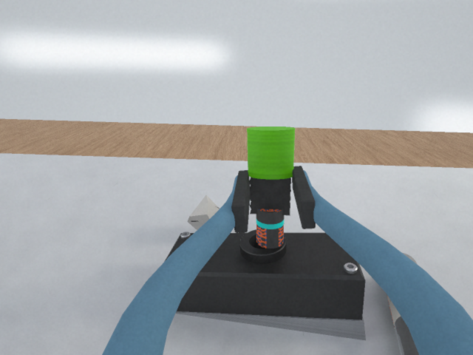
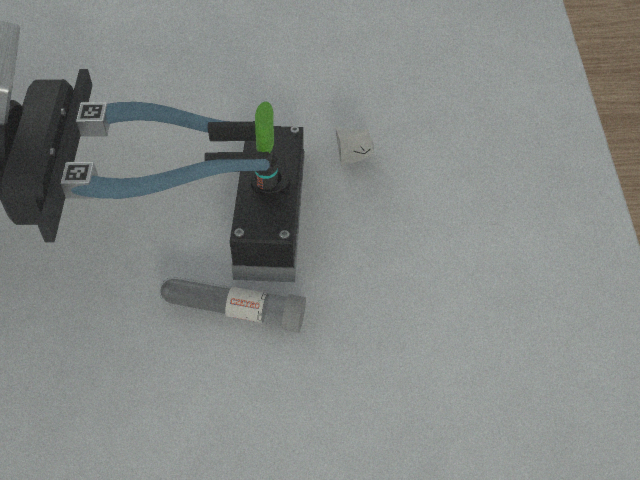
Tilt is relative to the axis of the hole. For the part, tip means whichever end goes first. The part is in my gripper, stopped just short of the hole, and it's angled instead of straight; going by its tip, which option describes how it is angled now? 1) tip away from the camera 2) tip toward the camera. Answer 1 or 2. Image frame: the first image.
2
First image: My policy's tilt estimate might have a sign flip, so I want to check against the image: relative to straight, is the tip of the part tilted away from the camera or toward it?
The tip is tilted toward the camera.
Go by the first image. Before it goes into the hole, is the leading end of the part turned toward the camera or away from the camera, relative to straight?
toward
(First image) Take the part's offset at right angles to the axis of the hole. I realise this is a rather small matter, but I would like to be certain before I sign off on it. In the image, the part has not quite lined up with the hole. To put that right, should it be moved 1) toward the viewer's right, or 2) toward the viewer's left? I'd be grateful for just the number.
2
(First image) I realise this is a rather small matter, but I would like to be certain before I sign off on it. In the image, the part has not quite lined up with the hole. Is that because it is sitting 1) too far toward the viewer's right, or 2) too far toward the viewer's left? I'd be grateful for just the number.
1
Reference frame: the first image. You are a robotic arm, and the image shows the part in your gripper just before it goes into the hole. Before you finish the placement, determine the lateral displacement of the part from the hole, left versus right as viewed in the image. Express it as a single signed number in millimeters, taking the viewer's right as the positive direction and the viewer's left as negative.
+3.9 mm
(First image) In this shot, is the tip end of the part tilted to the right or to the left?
It's tilted to the left.
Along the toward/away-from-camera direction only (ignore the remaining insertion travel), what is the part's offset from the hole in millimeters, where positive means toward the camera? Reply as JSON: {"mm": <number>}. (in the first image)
{"mm": 2.3}
